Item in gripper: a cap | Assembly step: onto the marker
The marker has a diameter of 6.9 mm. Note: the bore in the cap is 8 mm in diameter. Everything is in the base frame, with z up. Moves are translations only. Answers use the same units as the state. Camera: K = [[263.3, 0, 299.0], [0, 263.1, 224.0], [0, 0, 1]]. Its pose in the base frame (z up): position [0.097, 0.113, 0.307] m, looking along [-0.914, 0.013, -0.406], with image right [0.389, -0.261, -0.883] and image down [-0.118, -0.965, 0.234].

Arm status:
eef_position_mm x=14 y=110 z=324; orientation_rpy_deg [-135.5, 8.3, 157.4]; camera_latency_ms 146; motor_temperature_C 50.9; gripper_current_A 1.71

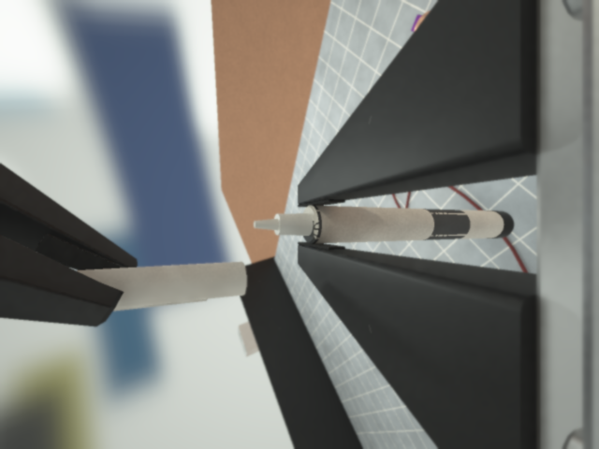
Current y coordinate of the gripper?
110
